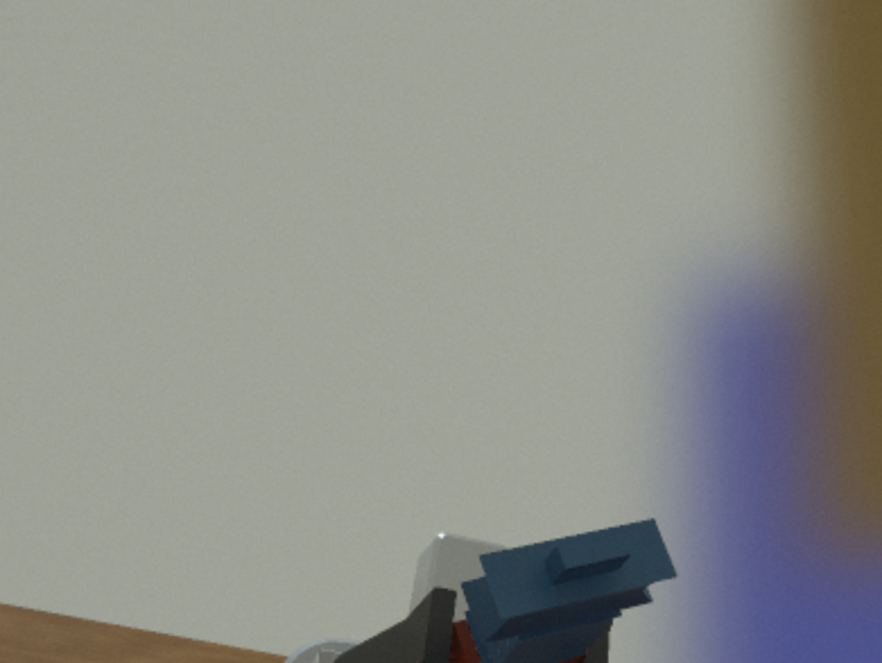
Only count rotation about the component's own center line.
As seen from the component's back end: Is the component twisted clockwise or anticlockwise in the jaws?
Clockwise
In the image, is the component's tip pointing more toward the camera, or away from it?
Toward
